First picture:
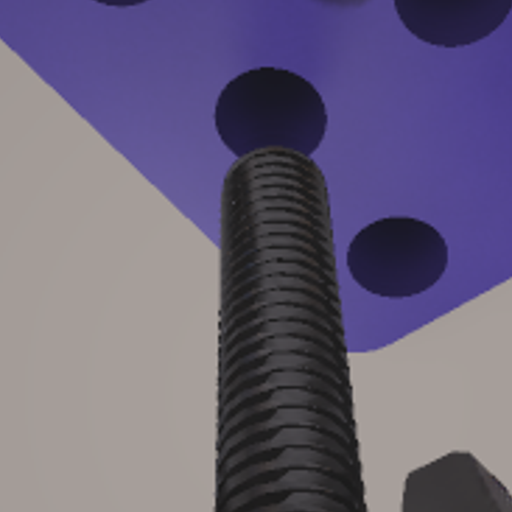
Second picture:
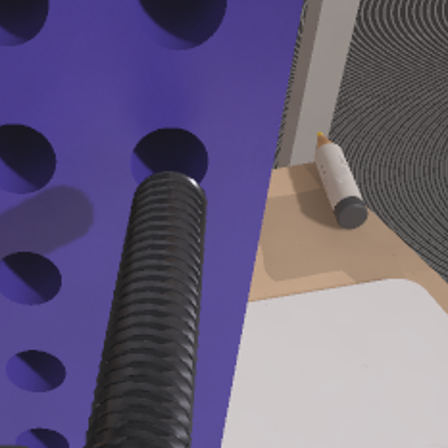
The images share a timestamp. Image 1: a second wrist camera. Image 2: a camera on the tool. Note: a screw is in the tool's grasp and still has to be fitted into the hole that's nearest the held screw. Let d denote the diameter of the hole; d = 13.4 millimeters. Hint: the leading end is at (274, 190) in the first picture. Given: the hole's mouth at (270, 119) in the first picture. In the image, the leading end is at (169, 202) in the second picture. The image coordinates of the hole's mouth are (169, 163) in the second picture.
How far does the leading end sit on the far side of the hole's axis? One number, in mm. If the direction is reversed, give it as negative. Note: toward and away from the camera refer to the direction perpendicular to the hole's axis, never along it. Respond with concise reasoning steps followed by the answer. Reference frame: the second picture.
The second picture: leading end at (169, 202), hole at (169, 163)
The first picture: leading end at (274, 190), hole at (270, 119)
Let g be the gap along the axis, d the offset away from the second picture's camera, and s the offset to the right in the second picture
s ≈ -0.3 mm
In the second picture it looks 5.8 mm out along the axis: 0.5 g + 0.86 d = 5.8
In the first picture it looks 7.6 mm out along the axis: 0.51 g - 0.53 d + 0.68 s = 7.6
Solving: g = 13.9 mm, d = -1.3 mm
Answer: -1.3
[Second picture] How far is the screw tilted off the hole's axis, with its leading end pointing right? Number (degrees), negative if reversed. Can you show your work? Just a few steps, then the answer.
Leading end at (169, 202)
30 mm back along its center line: (152, 330)
If it were straight, that would be at (176, 331)
The difference has a component of 23.9 px left
At about 7.77 px/mm, that's 23.9 / 7.77 = 3.1 mm
Its rear end leans asin(3.1 / 30) = 6° that way, so its leading end points right
Answer: +6
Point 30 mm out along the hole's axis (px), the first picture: (254, 276)
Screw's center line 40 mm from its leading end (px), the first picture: (286, 437)
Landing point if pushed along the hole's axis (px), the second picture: (167, 157)
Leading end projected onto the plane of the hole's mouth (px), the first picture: (280, 124)
